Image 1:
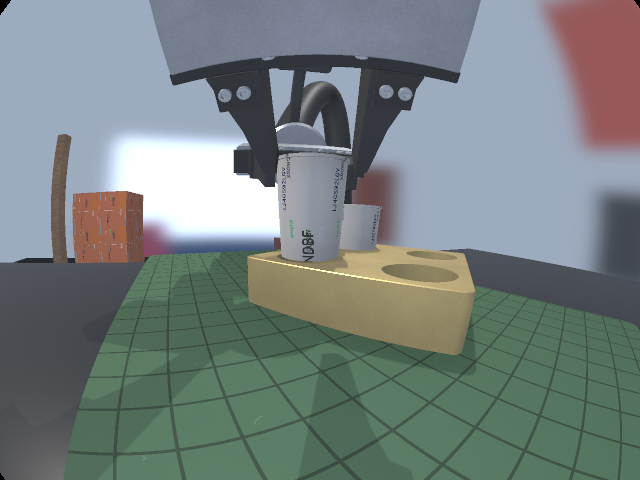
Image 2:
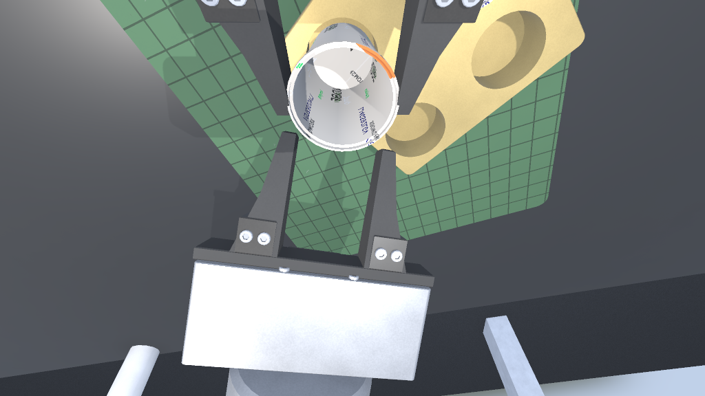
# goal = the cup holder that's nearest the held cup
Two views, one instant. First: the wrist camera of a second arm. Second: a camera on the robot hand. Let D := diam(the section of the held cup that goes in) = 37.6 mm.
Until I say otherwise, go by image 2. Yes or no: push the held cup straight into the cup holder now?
Yes. It's lined up and straight, so push it straight in.

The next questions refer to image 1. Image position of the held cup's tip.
[310, 255]

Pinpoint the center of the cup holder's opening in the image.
[310, 256]

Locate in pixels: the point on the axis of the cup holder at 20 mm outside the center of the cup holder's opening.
[311, 226]

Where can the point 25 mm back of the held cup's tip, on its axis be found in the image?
[310, 217]

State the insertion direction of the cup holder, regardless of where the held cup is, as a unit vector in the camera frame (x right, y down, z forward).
[-0.04, 0.99, 0.12]

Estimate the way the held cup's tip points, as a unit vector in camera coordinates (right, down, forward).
[-0.03, 0.99, 0.15]

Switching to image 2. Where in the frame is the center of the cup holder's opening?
[342, 59]

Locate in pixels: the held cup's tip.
[342, 58]

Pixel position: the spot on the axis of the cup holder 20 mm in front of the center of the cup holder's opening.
[343, 70]

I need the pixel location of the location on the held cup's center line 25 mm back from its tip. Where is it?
[342, 73]

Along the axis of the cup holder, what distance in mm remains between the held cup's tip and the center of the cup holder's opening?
0.8 mm

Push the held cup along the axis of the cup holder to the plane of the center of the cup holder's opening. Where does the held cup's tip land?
[342, 58]

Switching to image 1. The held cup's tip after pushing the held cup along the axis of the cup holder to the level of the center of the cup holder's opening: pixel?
[310, 256]

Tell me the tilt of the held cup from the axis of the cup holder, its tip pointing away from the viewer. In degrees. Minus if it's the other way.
2

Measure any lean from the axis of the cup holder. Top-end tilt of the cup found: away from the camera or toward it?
The top end is tilted 2° toward the camera.
